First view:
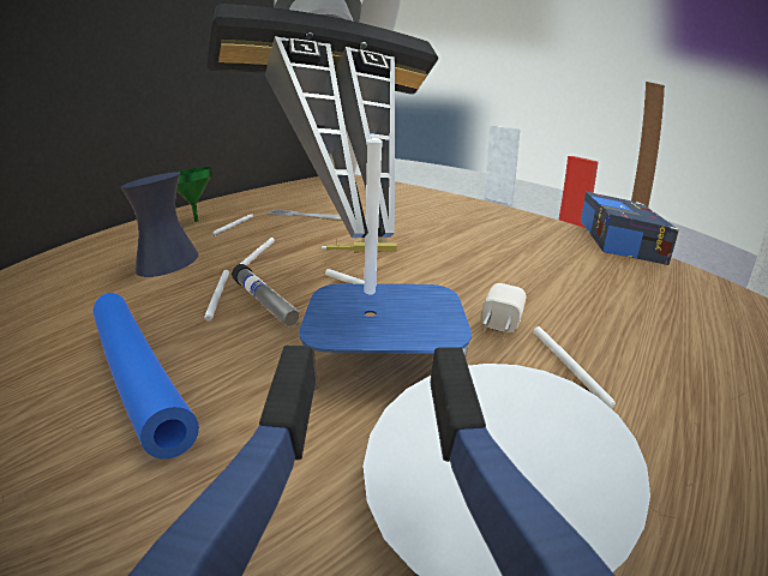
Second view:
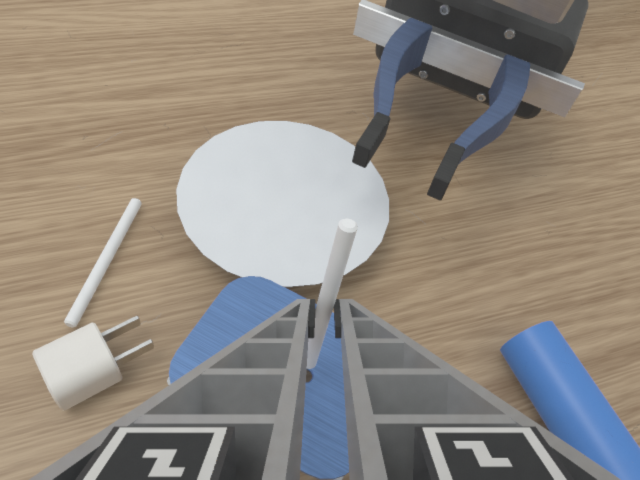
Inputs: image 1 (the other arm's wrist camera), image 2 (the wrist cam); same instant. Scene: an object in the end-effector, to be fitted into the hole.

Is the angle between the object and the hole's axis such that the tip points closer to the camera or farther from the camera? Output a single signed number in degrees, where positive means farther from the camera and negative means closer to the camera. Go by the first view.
9
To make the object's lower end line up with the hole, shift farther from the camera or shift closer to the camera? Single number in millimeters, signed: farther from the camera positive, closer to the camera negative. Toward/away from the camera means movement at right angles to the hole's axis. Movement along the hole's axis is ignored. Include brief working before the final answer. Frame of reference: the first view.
The first view: tip at x=369, y=292, hole at x=370, y=312
The second view: tip at x=308, y=363, hole at x=305, y=375
Let g be the gap along the axis, d the offset away from the first view's camera, and s the offset to the right in the first view
s ≈ 0.0 mm
In the first view it looks 9.7 mm out along the axis: 0.85 g + 0.53 d = 9.7
In the second view it looks 4.3 mm out along the axis: 0.38 g - 0.91 d + 0.16 s = 4.3
Solving: g = 11.4 mm, d = 0.0 mm
So: 0.0
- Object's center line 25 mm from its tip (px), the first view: x=371, y=246
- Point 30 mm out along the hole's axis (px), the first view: x=369, y=256
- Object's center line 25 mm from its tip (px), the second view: x=320, y=323
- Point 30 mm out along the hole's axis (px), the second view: x=315, y=341
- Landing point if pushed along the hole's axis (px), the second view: x=305, y=375
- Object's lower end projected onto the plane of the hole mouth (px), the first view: x=370, y=312
